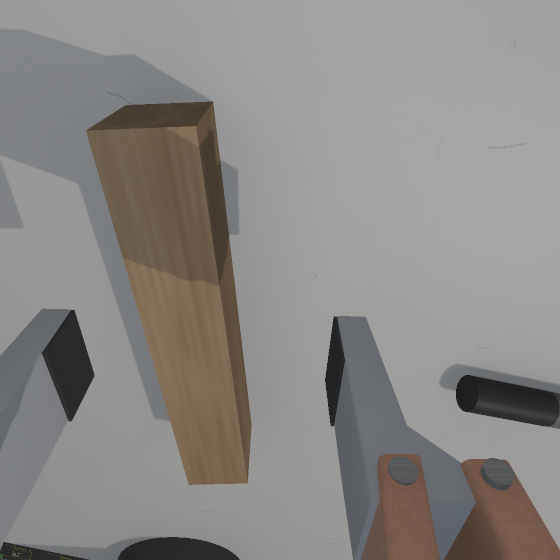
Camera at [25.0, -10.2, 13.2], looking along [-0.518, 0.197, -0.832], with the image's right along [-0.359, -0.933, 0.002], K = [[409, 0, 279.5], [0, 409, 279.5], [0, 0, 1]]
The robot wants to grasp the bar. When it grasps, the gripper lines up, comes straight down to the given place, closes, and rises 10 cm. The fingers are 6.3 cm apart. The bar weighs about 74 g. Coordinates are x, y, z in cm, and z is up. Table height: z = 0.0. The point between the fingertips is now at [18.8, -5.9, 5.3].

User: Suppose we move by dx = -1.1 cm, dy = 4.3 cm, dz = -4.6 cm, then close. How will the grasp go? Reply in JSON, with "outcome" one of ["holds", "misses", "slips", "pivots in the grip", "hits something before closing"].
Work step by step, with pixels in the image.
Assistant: Open fingertips: [56, 312] and [219, 316]
Their height above the table: 0.7 cm
Way in: a finger hits the bar at [210, 334].
Answer: {"outcome": "hits something before closing"}

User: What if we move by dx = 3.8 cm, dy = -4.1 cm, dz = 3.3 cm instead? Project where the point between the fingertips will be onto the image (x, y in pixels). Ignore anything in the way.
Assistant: [326, 232]
